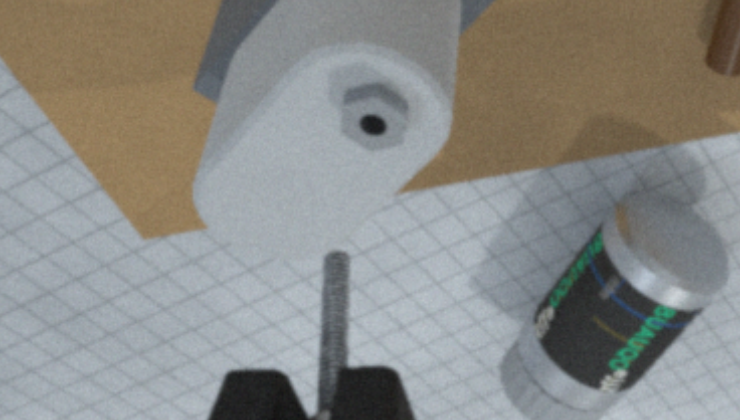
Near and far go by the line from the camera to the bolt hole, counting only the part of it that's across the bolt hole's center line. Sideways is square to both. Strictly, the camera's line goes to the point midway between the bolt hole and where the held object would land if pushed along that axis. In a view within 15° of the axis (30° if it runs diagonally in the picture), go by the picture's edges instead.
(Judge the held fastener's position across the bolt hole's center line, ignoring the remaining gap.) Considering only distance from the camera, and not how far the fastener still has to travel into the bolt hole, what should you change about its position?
Move it farther from the camera
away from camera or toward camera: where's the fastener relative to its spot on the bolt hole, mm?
toward camera, 6 mm
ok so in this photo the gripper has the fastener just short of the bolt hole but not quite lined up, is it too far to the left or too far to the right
too far to the left
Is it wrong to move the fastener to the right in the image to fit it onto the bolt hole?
No
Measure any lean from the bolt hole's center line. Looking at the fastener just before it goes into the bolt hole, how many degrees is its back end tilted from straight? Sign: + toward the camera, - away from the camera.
-2.1°
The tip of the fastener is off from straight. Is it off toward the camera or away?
toward
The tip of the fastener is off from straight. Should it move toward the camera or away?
away
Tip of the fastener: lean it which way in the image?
Right
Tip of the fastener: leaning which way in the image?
Left
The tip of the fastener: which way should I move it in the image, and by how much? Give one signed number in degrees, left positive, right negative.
-5.0°
